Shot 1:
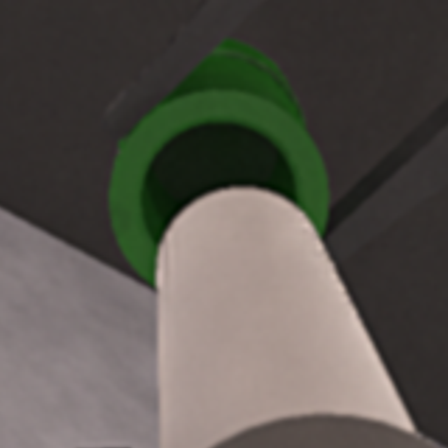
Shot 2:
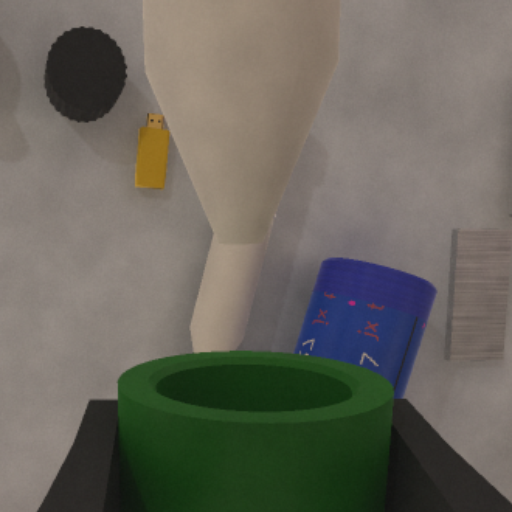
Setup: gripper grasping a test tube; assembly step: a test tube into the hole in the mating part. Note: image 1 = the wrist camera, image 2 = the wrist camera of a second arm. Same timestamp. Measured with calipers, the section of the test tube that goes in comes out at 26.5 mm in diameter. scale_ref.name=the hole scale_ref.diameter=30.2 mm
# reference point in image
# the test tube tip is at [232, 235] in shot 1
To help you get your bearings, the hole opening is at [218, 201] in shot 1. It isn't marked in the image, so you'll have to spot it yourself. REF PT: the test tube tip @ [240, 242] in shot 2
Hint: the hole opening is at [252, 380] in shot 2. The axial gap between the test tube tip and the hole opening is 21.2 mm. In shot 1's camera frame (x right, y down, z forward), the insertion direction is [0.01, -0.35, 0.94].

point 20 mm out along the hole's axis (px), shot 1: [221, 225]
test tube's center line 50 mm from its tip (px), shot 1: [252, 320]
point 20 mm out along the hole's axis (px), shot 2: [256, 250]
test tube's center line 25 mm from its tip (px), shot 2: [240, 59]
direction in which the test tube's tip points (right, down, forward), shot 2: [0.03, 0.96, 0.26]
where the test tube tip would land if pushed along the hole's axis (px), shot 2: [237, 381]
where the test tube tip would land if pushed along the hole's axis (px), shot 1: [228, 209]
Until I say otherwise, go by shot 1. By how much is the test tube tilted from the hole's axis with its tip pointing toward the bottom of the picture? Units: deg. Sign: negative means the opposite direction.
-0.5
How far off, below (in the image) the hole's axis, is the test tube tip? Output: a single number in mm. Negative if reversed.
+1.5
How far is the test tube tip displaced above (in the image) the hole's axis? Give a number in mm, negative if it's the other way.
-1.5
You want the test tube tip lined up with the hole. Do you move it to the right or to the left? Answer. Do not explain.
left
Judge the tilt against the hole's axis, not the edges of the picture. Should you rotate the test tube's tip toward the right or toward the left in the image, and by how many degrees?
Toward the right, 1.6°
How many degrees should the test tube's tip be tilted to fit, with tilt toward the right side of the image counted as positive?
1.6°
